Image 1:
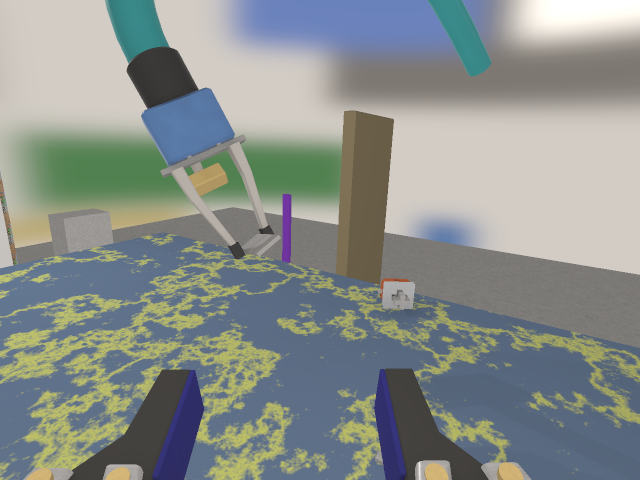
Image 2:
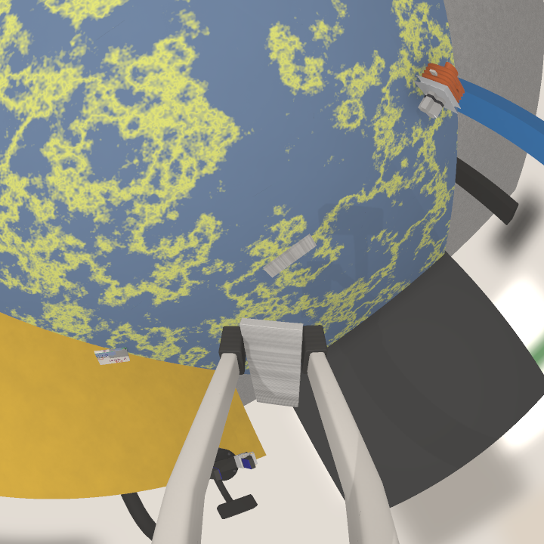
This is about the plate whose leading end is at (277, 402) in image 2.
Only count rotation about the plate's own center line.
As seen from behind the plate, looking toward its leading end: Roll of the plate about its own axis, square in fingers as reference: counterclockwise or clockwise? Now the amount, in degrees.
10.7 degrees clockwise

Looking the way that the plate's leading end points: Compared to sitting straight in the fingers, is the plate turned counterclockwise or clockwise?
Clockwise

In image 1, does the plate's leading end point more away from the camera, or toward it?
Toward

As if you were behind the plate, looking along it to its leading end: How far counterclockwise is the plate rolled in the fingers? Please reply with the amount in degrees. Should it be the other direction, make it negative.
-10.7
